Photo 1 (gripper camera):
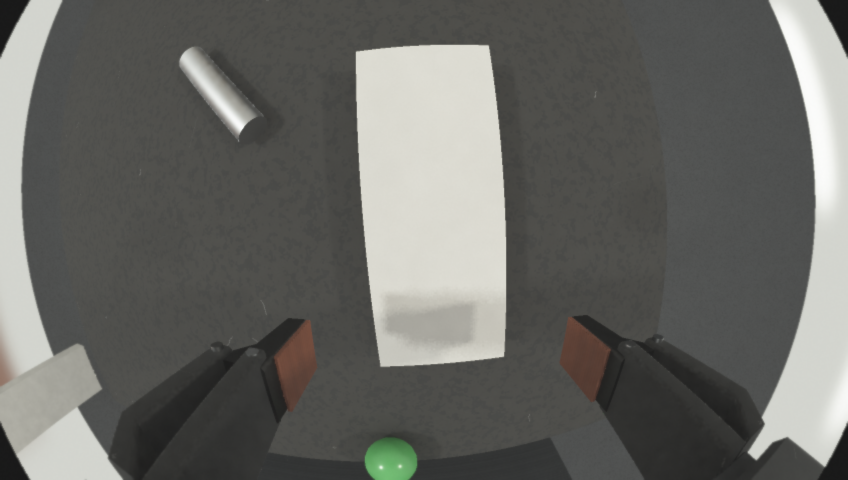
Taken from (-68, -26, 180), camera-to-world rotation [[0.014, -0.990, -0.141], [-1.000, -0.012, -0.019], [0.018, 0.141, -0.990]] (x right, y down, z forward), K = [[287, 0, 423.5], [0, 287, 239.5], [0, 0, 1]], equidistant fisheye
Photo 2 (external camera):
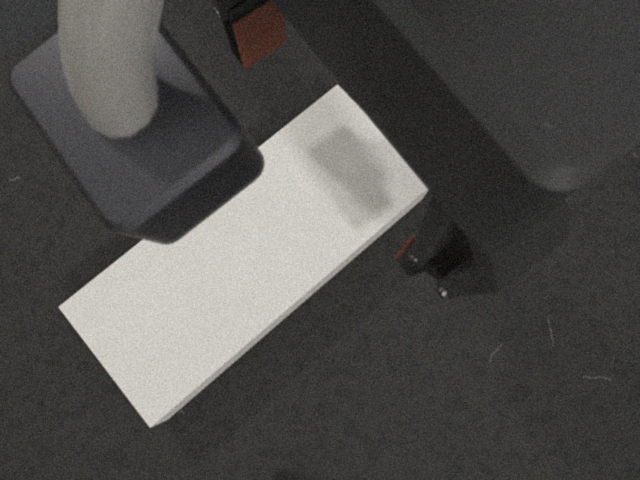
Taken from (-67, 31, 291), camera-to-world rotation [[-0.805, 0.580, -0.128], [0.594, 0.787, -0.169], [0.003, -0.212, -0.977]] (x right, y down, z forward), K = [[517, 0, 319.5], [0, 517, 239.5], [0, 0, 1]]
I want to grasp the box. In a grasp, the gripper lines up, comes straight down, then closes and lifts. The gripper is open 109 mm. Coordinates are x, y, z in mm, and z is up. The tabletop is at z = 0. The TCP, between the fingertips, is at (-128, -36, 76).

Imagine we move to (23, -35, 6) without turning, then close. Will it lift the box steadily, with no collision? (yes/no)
yes
